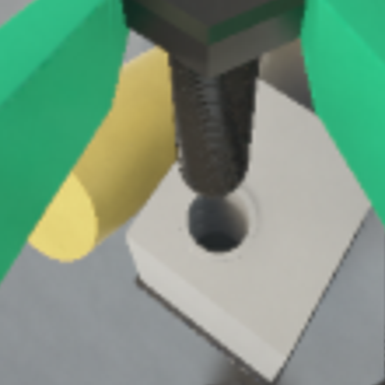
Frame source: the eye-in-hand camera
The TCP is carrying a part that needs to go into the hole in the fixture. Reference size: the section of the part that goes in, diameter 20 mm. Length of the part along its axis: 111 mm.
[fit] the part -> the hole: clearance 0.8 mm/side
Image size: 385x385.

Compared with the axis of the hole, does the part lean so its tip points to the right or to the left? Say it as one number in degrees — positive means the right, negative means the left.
0
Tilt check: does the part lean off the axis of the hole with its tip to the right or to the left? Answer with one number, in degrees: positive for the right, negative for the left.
0
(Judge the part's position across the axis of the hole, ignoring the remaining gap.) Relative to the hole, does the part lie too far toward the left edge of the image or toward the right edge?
It lies too far toward the left edge.
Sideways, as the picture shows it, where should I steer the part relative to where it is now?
Further right
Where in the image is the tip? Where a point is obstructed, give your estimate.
(212, 163)
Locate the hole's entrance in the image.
(218, 219)
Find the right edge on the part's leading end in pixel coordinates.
(245, 163)
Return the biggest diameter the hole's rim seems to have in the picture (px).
67
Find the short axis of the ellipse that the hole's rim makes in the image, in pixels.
63
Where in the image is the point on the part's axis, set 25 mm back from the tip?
(213, 130)
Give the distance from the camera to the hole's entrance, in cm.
30.0 cm
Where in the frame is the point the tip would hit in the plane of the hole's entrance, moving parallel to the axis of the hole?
(212, 219)
